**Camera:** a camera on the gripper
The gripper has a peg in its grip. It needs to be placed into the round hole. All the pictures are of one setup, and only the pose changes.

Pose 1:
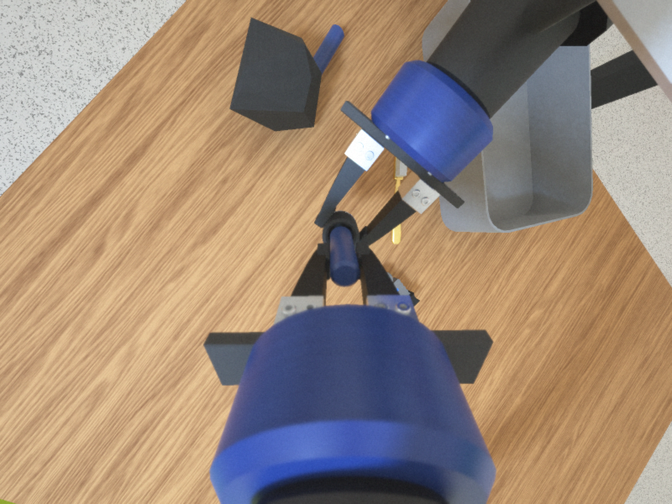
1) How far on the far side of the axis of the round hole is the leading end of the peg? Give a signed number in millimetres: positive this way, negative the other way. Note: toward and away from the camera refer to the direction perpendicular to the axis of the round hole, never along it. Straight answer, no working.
-0.9
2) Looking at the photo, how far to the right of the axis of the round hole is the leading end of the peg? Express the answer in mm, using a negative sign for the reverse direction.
-0.1
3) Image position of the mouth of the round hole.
(340, 236)
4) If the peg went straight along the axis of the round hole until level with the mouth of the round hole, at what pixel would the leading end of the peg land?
(340, 235)
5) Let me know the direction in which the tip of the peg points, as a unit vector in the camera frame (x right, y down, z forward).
[-0.02, -0.40, 0.91]

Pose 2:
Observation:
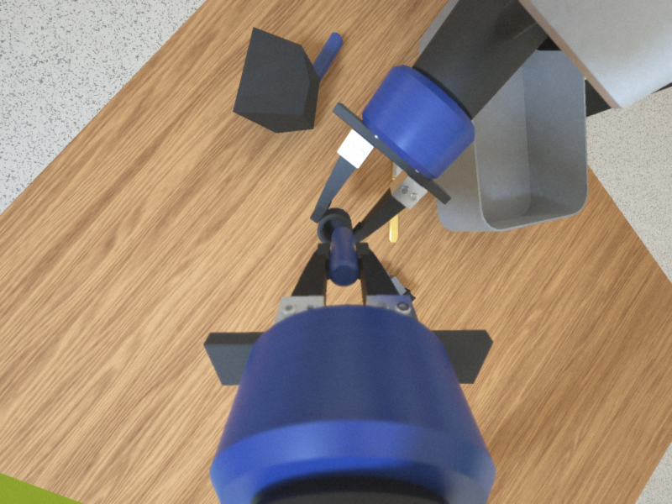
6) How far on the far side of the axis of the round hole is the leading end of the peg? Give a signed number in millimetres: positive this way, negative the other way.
-0.1
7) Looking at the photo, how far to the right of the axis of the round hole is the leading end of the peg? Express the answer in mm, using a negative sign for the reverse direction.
5.5
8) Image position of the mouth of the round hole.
(334, 231)
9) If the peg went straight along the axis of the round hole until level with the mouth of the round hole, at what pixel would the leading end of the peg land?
(342, 231)
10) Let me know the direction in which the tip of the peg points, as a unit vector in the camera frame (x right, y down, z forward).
[0.01, -0.40, 0.92]

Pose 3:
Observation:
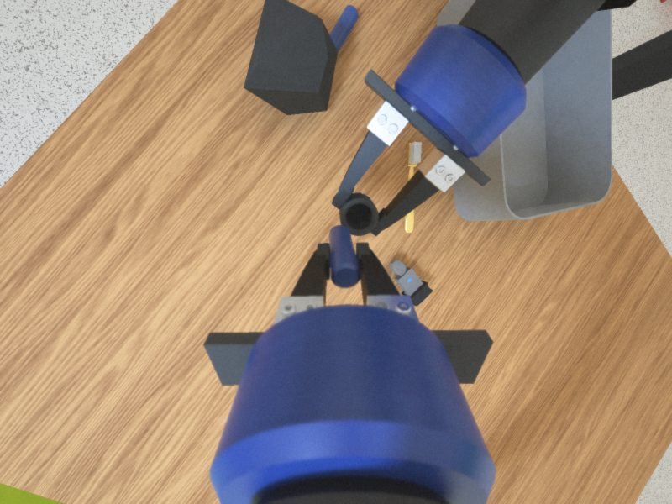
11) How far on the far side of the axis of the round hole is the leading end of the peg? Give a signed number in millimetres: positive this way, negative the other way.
9.2
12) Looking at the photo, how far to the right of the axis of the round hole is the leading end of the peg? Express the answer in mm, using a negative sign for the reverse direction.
-15.9
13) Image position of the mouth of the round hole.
(359, 217)
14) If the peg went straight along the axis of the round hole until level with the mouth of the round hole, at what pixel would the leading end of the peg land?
(339, 234)
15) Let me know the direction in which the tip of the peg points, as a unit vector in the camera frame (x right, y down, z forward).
[-0.04, -0.44, 0.89]

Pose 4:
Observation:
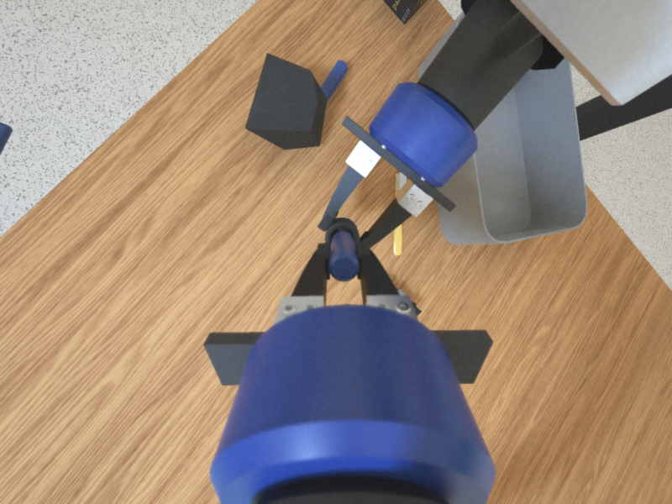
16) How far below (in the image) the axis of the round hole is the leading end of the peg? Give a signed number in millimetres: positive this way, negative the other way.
-1.8
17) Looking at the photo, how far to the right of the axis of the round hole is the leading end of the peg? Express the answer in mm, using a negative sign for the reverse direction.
-0.1
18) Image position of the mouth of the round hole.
(342, 239)
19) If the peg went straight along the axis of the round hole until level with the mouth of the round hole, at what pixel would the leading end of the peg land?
(342, 237)
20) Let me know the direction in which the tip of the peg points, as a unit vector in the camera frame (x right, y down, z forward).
[0.01, -0.28, 0.96]
